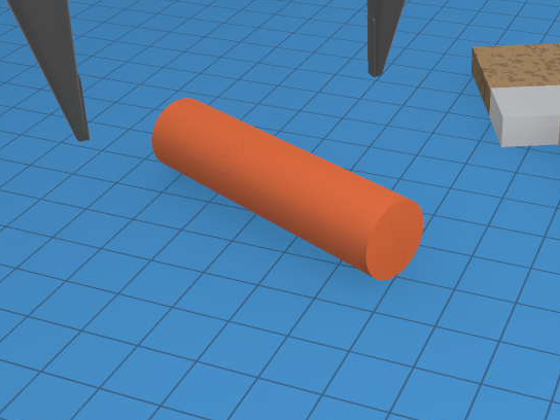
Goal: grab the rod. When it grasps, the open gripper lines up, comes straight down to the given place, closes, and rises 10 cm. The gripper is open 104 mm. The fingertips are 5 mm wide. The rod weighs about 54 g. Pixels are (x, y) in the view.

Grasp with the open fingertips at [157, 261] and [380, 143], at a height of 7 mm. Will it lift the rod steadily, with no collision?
Yes.
